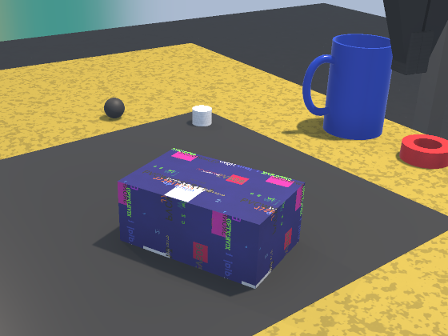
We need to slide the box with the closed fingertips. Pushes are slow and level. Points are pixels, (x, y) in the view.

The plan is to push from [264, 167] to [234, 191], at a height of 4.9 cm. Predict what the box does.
It slides, and turns clockwise by about 15° (seen from above).
